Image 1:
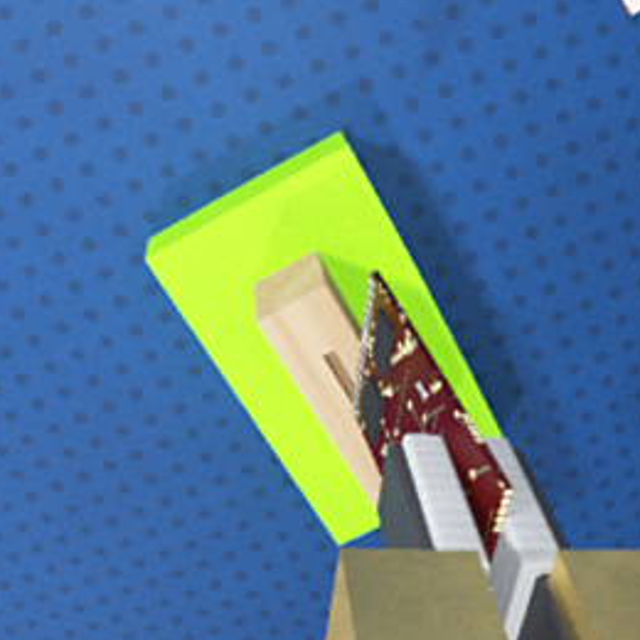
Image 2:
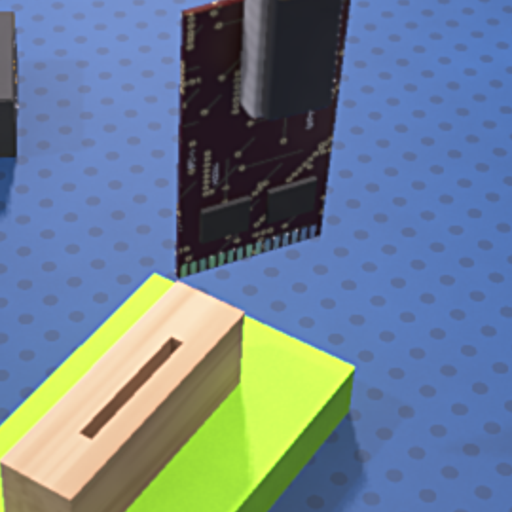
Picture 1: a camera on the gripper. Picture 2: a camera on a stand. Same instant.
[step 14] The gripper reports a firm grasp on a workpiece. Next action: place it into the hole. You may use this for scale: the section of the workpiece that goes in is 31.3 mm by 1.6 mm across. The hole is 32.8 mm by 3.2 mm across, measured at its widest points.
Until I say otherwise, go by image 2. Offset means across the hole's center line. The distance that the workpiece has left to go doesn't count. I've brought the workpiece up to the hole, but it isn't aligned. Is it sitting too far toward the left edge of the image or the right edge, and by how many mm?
The right edge, 22.8 mm

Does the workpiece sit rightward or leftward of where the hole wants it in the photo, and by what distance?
Rightward, 22.8 mm

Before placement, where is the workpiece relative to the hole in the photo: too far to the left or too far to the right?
It's too far to the right.

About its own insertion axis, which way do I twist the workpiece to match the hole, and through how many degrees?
Counterclockwise, through 34 degrees.

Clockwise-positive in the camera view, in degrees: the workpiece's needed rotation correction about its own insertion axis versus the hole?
-34°

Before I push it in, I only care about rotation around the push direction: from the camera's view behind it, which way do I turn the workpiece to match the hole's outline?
Counterclockwise

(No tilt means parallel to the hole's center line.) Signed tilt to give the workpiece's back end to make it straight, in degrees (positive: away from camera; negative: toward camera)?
+7°

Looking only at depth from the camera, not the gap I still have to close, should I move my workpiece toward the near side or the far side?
Toward the near side.

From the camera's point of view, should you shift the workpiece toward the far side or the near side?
The near side

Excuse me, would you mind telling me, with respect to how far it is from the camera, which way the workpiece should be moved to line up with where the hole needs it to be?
Nearer the camera
